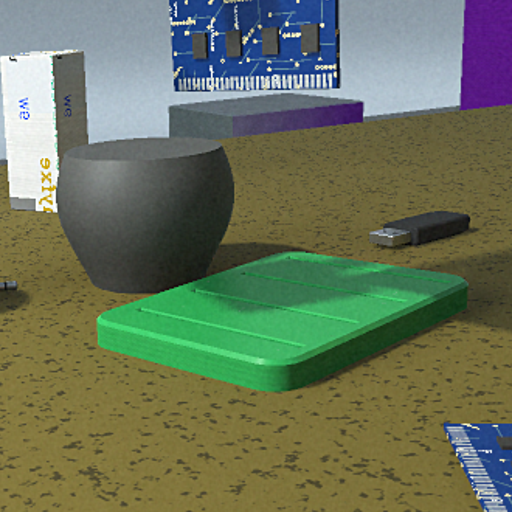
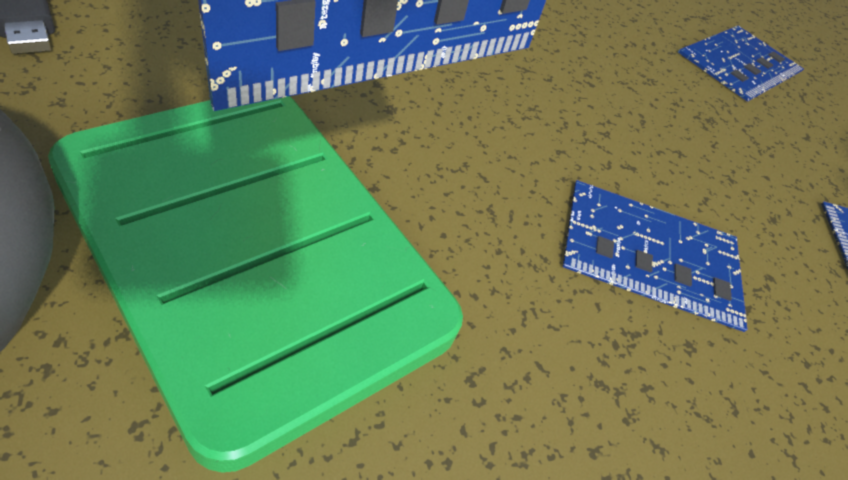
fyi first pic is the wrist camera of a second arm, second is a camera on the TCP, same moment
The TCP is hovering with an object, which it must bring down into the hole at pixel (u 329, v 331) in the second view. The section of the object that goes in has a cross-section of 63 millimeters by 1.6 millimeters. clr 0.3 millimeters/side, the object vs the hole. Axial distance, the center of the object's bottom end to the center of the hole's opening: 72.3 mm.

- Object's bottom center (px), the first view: (250, 90)
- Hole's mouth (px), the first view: (214, 326)
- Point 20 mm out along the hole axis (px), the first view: (213, 264)
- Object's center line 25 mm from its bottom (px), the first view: (247, 1)
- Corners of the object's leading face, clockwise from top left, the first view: (176, 91), (180, 91), (337, 88), (333, 88)
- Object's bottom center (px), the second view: (388, 73)
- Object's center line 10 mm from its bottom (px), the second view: (397, 24)
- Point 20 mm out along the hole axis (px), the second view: (337, 287)
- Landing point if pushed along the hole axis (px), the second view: (343, 296)
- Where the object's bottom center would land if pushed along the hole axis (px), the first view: (252, 325)

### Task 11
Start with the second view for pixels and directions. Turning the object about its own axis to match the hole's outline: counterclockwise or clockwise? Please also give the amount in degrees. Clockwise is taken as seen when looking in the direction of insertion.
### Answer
Counterclockwise, 6°

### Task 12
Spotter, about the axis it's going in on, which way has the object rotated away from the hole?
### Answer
Clockwise

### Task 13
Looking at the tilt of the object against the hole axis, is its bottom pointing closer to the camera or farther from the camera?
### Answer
Farther

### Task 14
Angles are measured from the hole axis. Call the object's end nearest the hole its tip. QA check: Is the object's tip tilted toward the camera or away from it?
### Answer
The tip is tilted 2° away from the camera.

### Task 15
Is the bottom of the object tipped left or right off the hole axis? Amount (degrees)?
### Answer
Right, 2°

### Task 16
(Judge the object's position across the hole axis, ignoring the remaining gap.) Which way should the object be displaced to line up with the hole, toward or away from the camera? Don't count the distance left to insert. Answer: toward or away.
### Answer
toward

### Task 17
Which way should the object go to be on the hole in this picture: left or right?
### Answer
left

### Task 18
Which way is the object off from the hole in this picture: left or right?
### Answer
right
